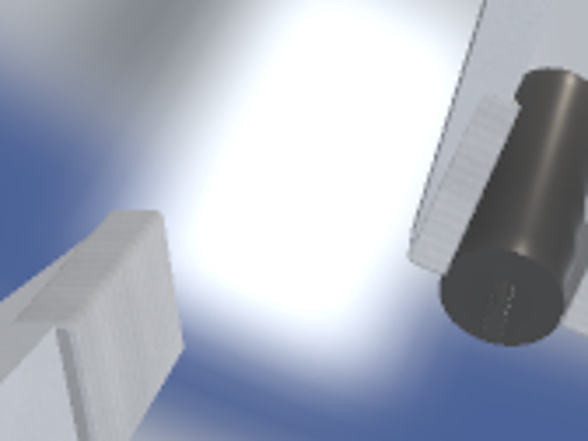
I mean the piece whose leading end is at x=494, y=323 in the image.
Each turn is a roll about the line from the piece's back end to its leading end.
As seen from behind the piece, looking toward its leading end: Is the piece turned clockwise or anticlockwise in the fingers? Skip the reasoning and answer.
clockwise
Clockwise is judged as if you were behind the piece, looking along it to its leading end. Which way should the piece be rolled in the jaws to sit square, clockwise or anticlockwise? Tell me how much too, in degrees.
11° anticlockwise
